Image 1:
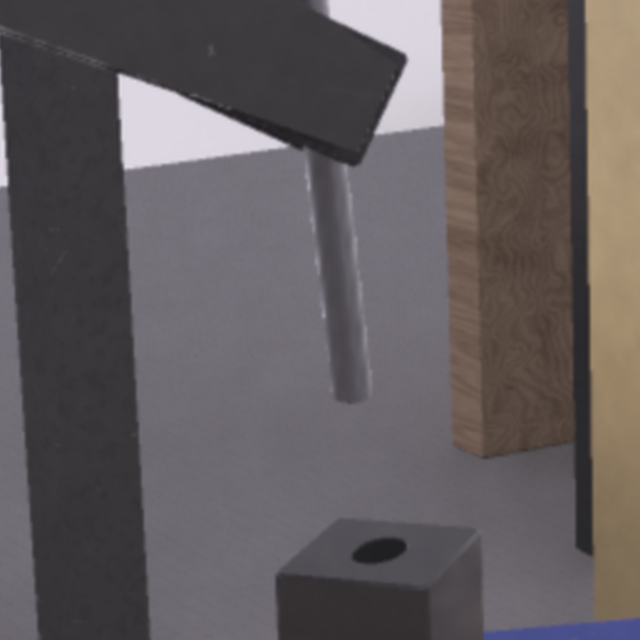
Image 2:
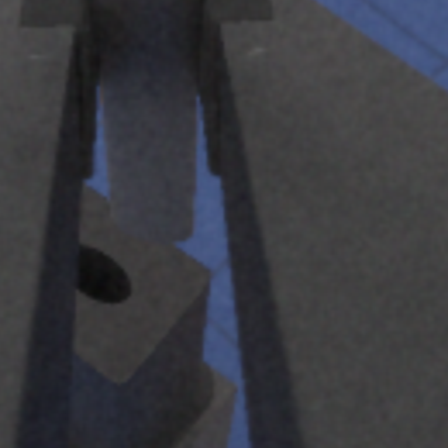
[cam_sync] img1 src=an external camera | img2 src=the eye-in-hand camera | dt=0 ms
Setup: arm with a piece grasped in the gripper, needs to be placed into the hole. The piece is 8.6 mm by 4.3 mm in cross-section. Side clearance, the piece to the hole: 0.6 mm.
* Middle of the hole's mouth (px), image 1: x=379, y=550
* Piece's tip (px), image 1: x=352, y=393
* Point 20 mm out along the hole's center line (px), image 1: x=373, y=377
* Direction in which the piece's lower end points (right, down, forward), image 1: [0.15, 0.96, 0.22]
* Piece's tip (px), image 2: x=152, y=222
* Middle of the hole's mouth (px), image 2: x=94, y=273
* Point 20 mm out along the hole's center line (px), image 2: x=90, y=183
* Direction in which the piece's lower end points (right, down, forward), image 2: [0.00, 0.55, 0.83]
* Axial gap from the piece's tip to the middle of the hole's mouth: 20 mm
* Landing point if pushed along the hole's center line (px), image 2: x=150, y=310
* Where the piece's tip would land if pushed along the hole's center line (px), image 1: x=358, y=571
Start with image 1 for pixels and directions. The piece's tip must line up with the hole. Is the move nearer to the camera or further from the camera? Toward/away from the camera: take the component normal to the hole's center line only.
Further
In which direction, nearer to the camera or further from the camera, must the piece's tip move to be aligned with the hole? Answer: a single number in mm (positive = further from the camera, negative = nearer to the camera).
8
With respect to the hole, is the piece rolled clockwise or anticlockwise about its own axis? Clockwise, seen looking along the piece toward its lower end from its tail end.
Anticlockwise
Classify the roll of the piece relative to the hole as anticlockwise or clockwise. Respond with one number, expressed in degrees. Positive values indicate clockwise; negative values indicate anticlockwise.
-23
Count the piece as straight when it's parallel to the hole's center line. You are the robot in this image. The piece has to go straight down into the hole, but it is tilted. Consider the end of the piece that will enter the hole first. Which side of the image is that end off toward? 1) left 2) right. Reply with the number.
2
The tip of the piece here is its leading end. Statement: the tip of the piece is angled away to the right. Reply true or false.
true
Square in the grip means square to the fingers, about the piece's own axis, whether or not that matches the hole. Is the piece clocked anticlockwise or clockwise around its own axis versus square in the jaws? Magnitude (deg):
Clockwise, 16°
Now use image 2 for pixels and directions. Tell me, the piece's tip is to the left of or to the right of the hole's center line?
Right
